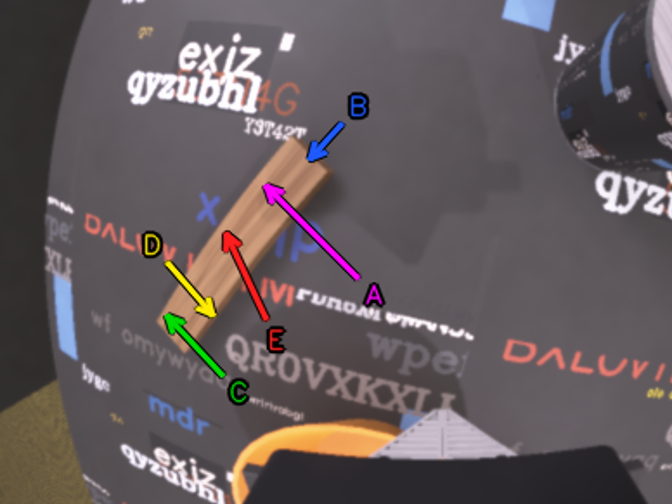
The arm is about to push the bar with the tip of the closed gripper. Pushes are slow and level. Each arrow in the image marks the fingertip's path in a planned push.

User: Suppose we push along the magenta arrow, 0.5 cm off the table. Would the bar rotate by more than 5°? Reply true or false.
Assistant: true
